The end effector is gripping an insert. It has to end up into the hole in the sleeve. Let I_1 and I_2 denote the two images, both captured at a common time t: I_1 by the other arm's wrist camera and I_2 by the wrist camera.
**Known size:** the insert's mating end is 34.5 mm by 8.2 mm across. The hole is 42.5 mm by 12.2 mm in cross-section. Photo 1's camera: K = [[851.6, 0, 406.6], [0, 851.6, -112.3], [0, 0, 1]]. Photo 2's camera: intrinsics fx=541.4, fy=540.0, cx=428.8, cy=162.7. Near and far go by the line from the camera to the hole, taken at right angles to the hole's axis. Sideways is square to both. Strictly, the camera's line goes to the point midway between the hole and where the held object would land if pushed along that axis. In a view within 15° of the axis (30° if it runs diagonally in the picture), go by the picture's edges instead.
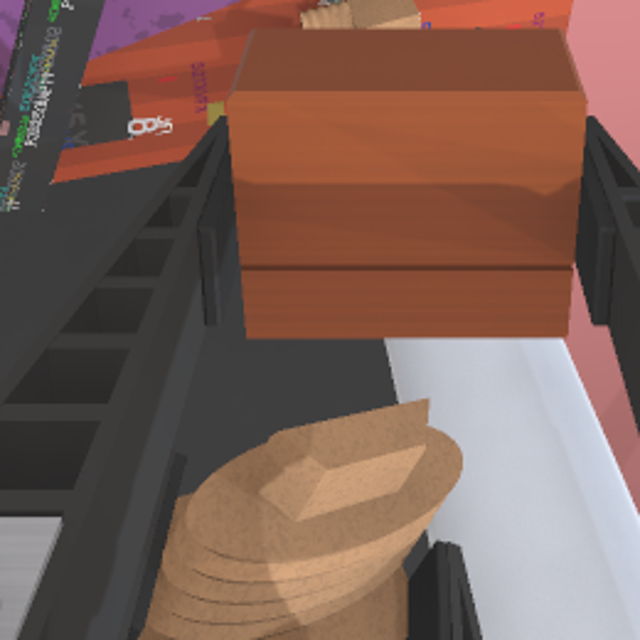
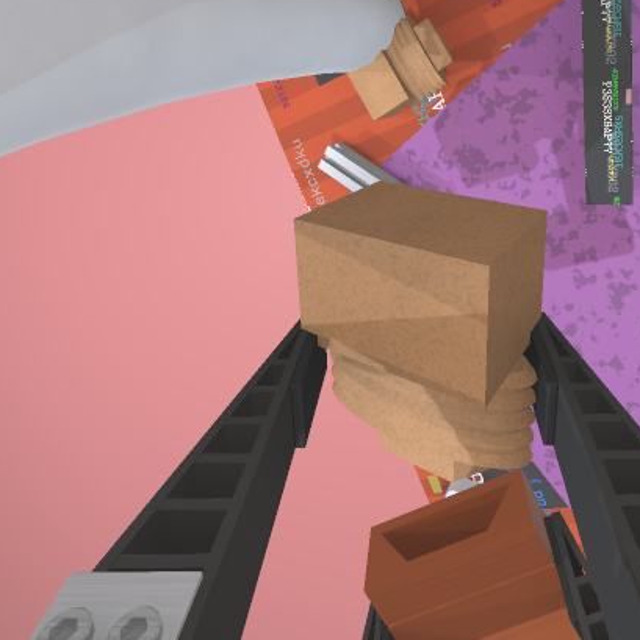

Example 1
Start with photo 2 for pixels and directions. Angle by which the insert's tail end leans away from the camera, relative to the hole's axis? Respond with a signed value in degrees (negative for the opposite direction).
-12
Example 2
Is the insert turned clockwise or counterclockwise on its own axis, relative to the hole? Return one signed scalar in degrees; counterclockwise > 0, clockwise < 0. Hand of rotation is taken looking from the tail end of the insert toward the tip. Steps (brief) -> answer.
Across its tip, its midline runs from (375, 433) to (477, 479)
Matched to the hole, that would run from (364, 455) to (483, 454)
So it's rolled about 31° clockwise
=> -31
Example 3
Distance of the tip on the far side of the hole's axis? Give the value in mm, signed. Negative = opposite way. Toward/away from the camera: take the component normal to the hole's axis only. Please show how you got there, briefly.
Photo 2: tip at (424, 455), hole at (445, 526)
Photo 1: tip at (368, 434), hole at (407, 289)
Let g be the gap along the axis, d the offset away from photo 2's camera, and s the offset to the right in photo 2
s ≈ 4.4 mm
In photo 2 it looks 16.0 mm out along the axis: 0.73 g + 0.68 d - 0.01 s = 16.0
In photo 1 it looks 22.6 mm out along the axis: 0.7 g - 0.65 d - 0.27 s = 22.6
Solving: g = 28.0 mm, d = -6.5 mm
=> -6.5
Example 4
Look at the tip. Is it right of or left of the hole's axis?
Right
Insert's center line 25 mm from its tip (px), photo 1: (310, 528)
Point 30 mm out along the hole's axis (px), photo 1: (407, 420)
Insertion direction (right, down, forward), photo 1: [0.00, -0.94, -0.34]
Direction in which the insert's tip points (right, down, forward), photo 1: [0.43, -0.86, -0.28]
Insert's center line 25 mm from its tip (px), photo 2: (423, 373)
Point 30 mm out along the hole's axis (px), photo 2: (398, 445)
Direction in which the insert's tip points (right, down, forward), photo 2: [0.00, 0.96, 0.26]
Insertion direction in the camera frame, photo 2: [0.43, 0.88, 0.22]
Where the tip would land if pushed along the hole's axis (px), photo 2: (468, 532)
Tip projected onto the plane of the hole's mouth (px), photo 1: (366, 310)
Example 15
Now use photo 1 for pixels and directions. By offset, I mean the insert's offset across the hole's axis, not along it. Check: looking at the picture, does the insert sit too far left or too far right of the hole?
Too far left
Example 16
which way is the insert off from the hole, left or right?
left
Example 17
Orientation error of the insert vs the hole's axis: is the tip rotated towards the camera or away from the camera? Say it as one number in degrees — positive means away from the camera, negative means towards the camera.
+1
